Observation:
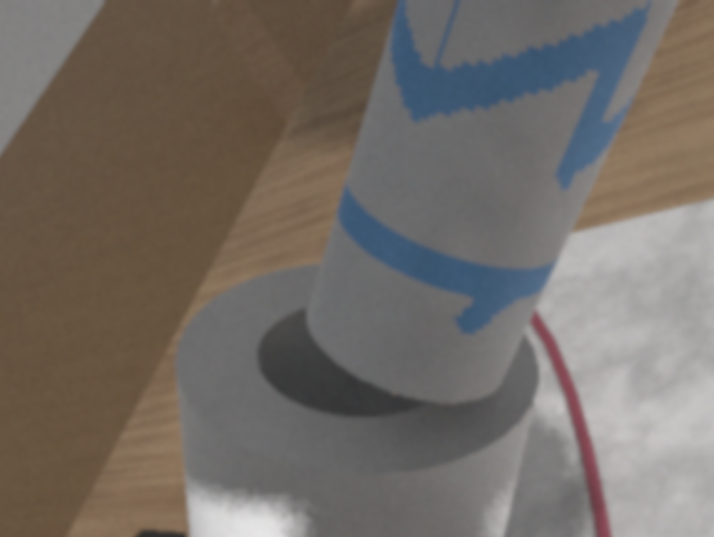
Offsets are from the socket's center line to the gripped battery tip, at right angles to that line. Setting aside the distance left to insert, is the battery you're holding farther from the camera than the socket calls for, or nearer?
Nearer
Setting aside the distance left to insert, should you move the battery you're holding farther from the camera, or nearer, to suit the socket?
Farther
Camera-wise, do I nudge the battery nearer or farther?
farther
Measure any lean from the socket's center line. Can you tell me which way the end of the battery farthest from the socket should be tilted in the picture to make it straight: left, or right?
Left
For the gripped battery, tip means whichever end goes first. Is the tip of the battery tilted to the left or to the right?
The tip is tilted to the left.
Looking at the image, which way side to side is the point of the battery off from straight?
Left
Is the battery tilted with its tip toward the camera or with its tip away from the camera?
It's tilted 5° with its tip toward the camera.
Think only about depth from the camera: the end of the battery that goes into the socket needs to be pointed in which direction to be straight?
Away from the camera
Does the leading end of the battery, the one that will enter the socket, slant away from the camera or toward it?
toward
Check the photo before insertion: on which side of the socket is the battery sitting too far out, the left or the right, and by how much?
The right, 3 mm
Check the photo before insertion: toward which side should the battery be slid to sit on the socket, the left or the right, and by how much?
The left, 3 mm
